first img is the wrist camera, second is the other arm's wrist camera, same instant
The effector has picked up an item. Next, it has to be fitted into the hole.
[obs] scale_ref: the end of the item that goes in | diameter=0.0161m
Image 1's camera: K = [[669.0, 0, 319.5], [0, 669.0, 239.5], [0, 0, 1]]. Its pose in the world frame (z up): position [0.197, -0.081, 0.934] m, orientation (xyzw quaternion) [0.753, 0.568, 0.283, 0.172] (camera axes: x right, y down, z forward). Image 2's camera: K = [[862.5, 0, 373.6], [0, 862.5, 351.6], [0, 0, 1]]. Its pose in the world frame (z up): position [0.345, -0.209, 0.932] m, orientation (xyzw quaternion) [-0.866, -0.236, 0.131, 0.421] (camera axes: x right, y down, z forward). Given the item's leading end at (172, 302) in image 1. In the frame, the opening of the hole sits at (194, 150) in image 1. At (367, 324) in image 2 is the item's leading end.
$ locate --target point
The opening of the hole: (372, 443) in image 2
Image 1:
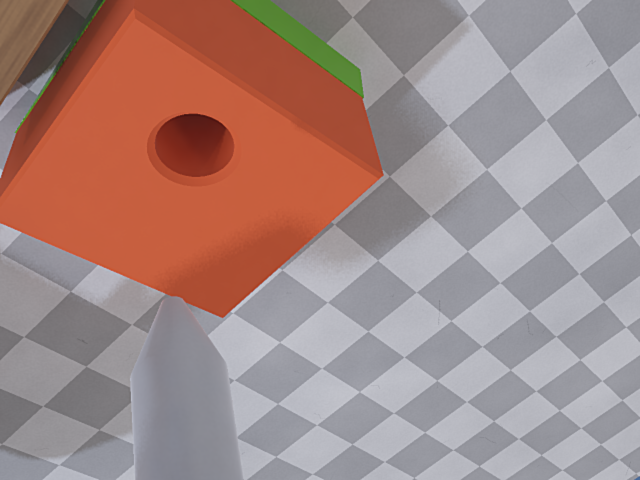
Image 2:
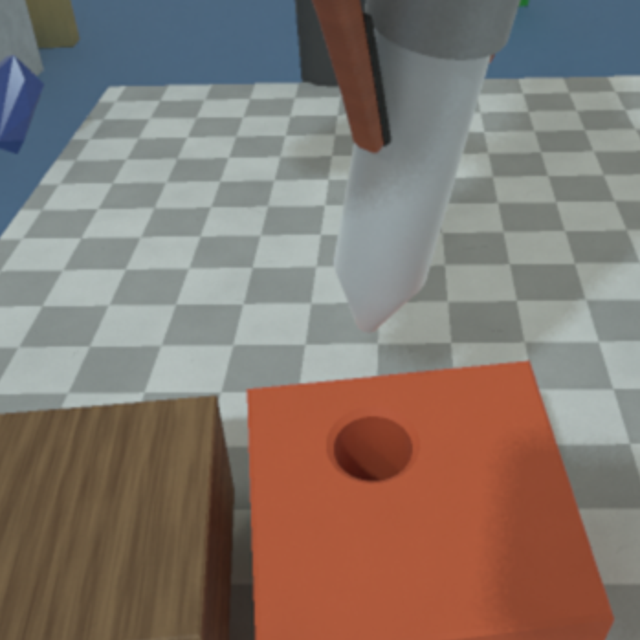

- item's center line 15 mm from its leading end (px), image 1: (179, 376)
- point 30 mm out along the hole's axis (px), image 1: (191, 245)
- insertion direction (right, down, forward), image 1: [-0.11, -0.70, 0.70]
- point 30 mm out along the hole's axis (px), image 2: (372, 354)
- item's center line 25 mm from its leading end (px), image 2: (391, 219)
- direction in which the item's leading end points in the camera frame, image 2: [-0.16, 0.65, 0.74]
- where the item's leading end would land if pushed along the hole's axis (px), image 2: (369, 457)
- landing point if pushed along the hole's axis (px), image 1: (181, 158)
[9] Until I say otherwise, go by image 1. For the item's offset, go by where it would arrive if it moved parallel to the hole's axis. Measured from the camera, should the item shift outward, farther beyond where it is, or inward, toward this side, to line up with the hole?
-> Inward
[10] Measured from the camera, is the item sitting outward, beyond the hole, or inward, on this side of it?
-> Outward
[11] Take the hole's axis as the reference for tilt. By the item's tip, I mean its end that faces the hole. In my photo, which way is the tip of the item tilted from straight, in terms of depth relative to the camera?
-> Toward the camera
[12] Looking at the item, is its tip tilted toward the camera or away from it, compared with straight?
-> toward
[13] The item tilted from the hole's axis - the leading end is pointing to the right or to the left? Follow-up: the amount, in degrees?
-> left, 7.2°
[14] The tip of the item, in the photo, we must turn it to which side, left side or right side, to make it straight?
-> right
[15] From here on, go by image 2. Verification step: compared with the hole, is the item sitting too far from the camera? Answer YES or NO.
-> NO
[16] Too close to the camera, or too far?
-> Too close.
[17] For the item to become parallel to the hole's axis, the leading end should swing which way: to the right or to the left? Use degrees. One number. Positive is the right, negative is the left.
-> 9.5
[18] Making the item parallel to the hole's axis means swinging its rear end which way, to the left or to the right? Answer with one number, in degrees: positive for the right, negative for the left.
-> -9.5
